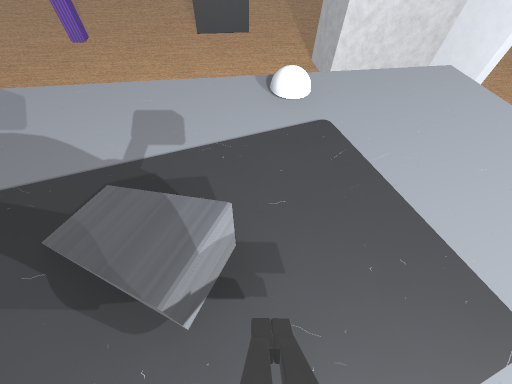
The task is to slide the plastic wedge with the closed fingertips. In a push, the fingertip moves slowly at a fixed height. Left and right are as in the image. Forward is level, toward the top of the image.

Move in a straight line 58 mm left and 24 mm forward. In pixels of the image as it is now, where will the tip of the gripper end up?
[160, 273]

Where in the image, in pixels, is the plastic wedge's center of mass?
[153, 244]

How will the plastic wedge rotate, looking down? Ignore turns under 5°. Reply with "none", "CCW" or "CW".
CW

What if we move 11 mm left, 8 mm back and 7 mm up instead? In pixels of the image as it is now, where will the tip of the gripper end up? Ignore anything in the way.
[246, 343]
